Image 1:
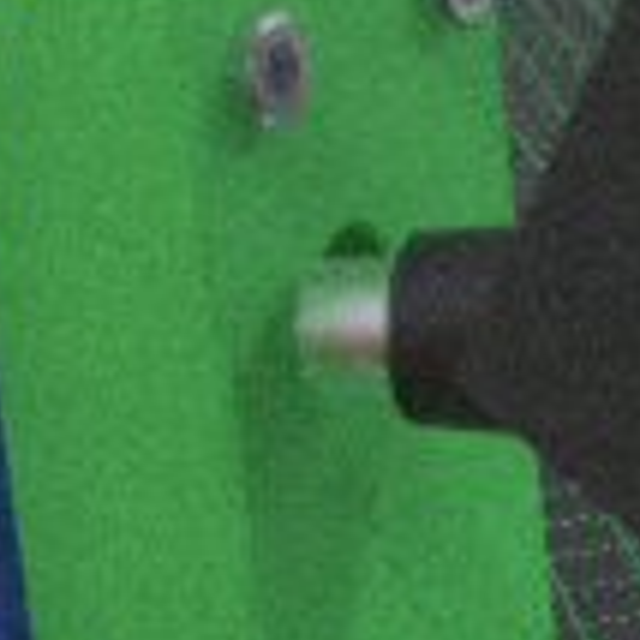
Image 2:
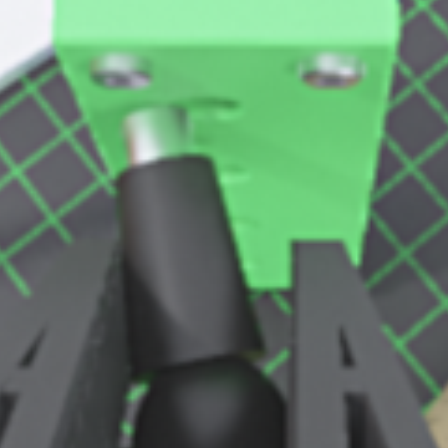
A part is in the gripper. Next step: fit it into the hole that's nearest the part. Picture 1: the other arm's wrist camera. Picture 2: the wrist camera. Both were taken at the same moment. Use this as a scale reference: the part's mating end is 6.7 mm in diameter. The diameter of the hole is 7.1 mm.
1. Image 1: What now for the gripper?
Tilt the part's rear end 4 deg toward the bottom of the picture and 11 deg nearer to the camera, pivoting on its leading end. Move the part 1.8 mm toward the top of the picture and 4.6 mm further from the camera. Then guide it straight in.
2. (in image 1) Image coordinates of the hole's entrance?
[355, 294]
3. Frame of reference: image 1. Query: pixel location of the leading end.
[317, 326]
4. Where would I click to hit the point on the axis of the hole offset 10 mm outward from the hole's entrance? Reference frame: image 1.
[525, 310]
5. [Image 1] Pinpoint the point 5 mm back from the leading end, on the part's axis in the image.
[412, 328]
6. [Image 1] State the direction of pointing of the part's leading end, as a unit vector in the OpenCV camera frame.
[-0.98, -0.01, 0.22]
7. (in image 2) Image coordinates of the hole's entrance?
[206, 109]
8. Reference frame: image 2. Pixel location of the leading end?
[154, 117]
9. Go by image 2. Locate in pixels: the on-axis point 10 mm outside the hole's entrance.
[203, 212]
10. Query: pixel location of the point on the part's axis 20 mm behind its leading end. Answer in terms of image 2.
[192, 325]
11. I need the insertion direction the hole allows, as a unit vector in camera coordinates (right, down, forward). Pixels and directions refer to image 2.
[0.00, -0.92, 0.40]
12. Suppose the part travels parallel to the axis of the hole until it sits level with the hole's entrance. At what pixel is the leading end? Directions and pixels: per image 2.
[154, 109]
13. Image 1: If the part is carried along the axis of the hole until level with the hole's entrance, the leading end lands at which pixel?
[303, 325]
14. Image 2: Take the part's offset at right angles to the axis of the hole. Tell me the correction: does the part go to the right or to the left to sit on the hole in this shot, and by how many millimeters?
To the right, 4.9 millimeters
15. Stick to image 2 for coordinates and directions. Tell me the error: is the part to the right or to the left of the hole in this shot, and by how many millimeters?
To the left, 4.9 millimeters
